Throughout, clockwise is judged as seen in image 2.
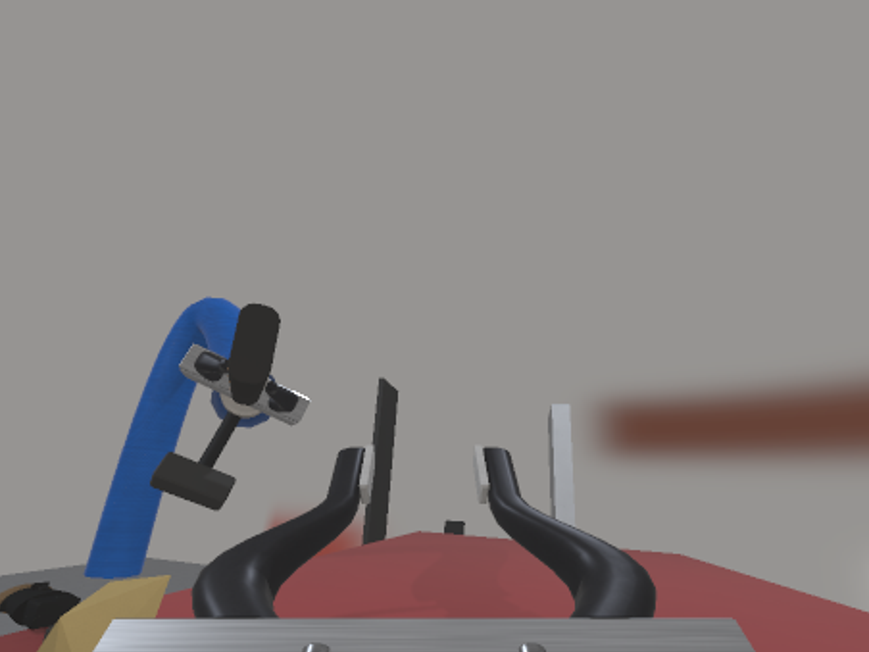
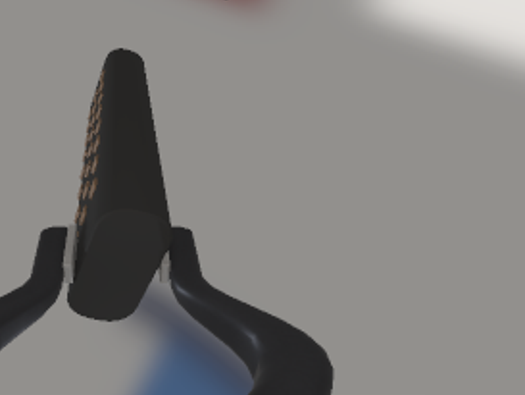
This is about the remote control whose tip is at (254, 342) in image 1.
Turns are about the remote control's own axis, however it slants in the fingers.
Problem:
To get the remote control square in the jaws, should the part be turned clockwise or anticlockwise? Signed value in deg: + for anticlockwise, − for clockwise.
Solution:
17.7
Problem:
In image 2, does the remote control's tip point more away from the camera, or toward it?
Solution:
Away
